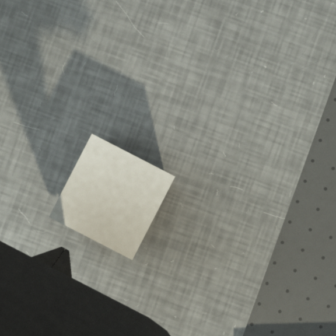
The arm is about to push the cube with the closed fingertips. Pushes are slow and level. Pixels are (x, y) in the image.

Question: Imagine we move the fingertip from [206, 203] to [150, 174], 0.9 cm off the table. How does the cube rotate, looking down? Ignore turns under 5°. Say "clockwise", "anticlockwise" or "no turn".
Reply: anticlockwise
